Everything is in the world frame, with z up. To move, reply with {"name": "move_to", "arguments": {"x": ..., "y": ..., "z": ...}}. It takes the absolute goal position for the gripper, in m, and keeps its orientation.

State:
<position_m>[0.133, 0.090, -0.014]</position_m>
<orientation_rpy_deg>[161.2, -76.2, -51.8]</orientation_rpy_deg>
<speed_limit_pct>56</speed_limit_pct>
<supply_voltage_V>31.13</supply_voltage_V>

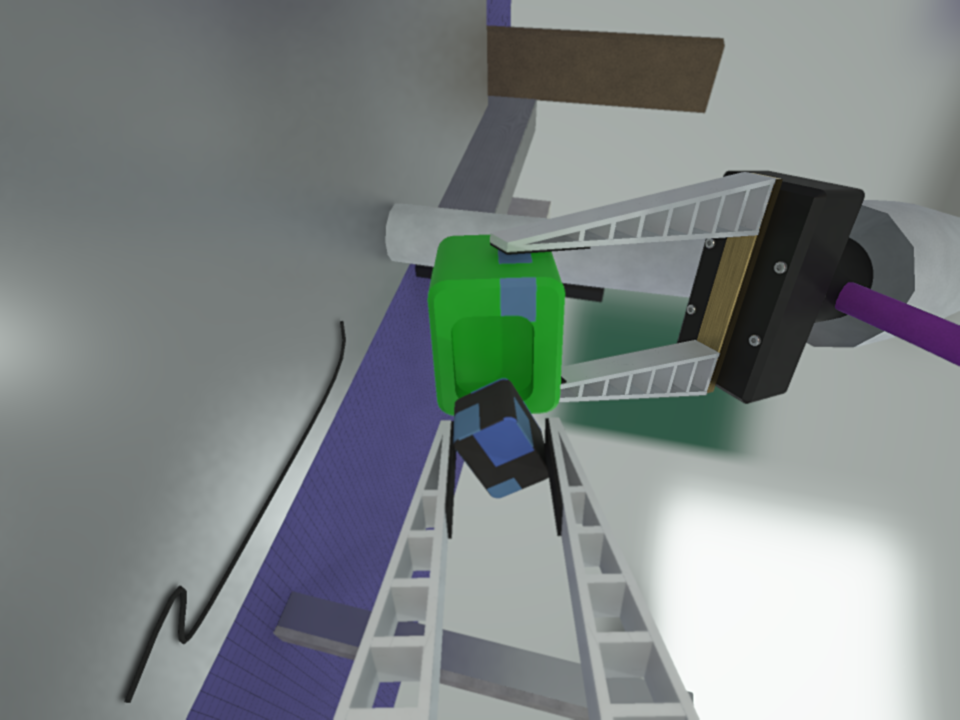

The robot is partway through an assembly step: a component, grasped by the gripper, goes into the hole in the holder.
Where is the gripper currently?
[0.133, 0.090, -0.014]

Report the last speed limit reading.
56%
